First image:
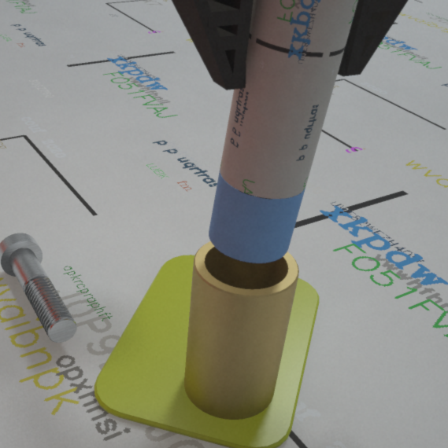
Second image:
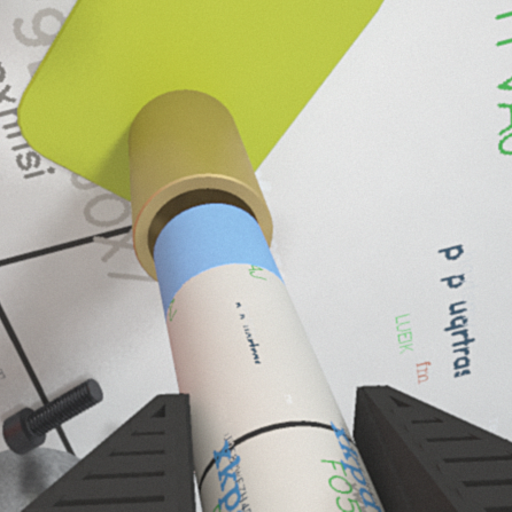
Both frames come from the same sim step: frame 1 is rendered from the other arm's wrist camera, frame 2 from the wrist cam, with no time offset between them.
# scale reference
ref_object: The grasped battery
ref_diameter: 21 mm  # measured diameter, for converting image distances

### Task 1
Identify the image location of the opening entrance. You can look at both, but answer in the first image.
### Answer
[246, 263]
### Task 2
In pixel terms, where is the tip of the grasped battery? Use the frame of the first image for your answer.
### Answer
[248, 239]
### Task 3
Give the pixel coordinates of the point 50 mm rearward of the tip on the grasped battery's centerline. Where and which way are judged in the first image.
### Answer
[293, 42]
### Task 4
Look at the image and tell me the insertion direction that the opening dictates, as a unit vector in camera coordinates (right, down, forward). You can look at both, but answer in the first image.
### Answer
[-0.06, 0.78, 0.63]
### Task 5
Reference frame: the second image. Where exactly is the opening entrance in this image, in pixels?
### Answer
[203, 237]
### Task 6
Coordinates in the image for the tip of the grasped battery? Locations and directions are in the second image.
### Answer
[209, 250]
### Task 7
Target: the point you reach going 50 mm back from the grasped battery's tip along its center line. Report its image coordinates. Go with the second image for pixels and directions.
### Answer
[278, 473]
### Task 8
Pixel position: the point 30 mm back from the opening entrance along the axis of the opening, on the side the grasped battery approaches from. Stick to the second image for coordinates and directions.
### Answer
[224, 337]
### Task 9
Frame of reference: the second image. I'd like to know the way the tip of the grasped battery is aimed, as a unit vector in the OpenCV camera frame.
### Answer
[-0.17, -0.52, 0.84]
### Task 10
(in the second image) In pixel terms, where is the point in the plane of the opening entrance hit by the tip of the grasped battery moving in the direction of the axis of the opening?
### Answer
[205, 232]
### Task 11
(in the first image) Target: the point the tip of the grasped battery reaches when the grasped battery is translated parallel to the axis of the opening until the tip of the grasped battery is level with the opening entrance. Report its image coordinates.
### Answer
[245, 260]
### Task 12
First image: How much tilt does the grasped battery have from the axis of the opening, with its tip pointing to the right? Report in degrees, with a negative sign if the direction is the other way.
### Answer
-4
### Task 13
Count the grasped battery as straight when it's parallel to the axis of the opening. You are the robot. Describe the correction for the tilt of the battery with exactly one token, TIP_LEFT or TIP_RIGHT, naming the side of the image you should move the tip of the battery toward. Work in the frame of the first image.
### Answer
TIP_RIGHT
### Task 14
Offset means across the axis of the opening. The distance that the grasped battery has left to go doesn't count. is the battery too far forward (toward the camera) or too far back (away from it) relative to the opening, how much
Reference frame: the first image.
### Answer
too far back, 1 mm
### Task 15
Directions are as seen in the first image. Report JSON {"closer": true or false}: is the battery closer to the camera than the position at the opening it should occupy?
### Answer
{"closer": false}
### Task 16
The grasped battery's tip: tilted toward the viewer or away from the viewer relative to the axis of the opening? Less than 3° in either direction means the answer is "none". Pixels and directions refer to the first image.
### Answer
none
